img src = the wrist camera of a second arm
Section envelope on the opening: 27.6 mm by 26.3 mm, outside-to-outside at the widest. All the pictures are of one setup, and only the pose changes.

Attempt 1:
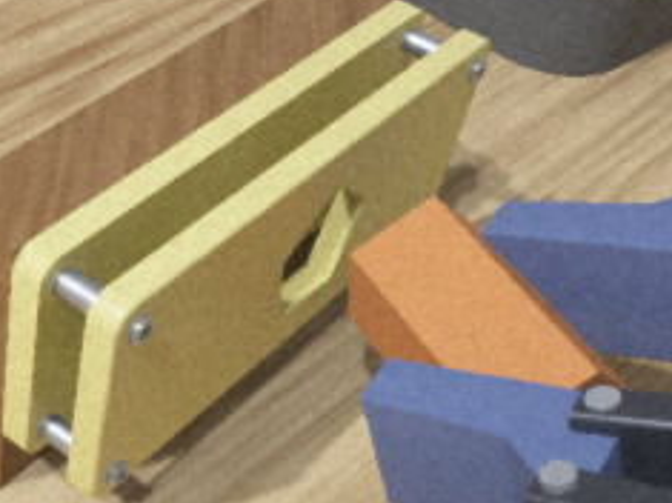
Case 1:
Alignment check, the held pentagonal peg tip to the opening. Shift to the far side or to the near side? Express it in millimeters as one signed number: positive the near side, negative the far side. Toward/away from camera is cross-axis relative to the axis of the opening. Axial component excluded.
-5
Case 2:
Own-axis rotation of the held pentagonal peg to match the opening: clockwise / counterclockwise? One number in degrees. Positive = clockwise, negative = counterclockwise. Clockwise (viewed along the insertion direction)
-1
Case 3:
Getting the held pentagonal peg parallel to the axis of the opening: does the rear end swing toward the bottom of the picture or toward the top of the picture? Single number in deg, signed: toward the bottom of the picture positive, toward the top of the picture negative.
-17
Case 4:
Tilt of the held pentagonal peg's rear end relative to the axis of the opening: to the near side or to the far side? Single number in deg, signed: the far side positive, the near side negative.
-18
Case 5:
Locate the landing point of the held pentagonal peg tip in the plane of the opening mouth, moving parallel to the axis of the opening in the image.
[329, 216]

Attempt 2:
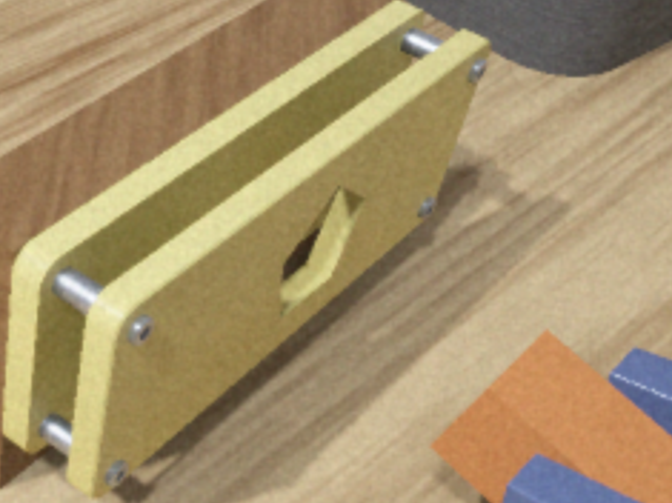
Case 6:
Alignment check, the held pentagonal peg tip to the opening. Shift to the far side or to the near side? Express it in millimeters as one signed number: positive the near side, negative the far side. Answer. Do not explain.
-4
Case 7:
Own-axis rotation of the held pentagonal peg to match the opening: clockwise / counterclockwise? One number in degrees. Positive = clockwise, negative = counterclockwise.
-26
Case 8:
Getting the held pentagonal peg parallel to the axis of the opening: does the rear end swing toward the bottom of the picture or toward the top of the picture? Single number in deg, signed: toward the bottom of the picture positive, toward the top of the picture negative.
-12
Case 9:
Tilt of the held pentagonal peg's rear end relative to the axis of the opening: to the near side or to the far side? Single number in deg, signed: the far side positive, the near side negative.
8
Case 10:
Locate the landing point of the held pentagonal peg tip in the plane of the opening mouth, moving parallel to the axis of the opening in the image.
[294, 277]

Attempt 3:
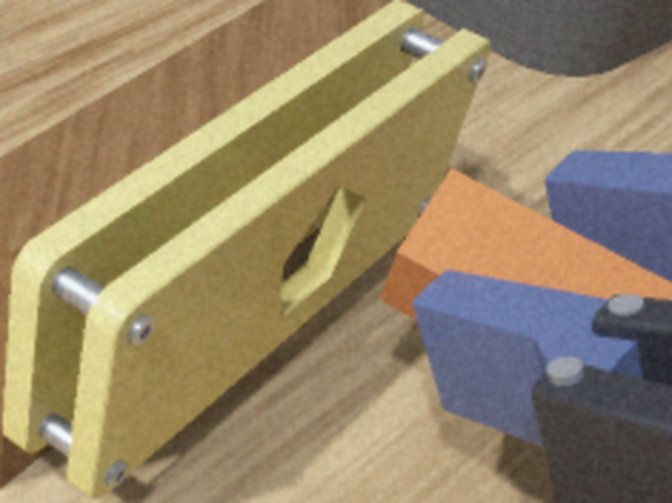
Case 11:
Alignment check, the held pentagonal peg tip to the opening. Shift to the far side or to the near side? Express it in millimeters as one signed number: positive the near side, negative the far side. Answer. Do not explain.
-3
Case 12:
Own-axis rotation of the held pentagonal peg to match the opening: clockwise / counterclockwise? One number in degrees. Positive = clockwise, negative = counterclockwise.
1
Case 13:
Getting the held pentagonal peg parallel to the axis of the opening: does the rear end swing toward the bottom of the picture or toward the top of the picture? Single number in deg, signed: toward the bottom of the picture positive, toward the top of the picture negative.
0
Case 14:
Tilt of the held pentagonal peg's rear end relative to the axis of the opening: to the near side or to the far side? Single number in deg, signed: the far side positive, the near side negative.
9
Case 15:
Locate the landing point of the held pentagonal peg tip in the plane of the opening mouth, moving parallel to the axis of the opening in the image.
[348, 191]

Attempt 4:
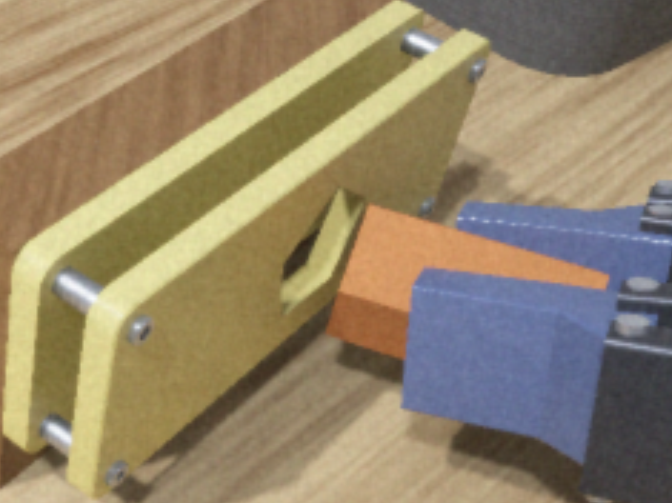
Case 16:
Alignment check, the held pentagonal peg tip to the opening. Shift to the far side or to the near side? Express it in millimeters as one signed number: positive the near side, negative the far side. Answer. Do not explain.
5
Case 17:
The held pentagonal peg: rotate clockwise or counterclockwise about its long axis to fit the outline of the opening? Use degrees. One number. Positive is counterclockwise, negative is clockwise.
-1
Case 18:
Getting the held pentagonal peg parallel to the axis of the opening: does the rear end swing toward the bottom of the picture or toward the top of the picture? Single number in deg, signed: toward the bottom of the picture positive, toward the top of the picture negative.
12
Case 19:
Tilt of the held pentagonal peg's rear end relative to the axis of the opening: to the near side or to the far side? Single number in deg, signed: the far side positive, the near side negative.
16
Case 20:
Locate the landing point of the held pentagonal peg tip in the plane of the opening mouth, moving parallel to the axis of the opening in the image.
[328, 251]

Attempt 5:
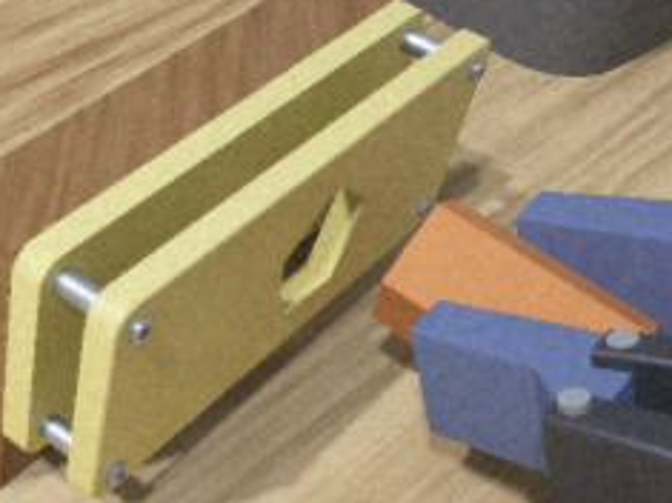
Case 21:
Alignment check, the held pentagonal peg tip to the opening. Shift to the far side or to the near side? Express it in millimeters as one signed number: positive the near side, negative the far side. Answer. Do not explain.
9
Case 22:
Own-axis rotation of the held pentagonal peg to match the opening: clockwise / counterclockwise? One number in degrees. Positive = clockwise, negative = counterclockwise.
8
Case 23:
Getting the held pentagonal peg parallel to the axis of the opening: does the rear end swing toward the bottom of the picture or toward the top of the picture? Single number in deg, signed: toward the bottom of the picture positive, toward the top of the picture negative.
-4
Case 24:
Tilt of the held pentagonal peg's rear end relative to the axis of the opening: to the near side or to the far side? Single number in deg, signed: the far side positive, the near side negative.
8
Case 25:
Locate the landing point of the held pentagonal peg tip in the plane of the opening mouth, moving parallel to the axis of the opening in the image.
[354, 222]
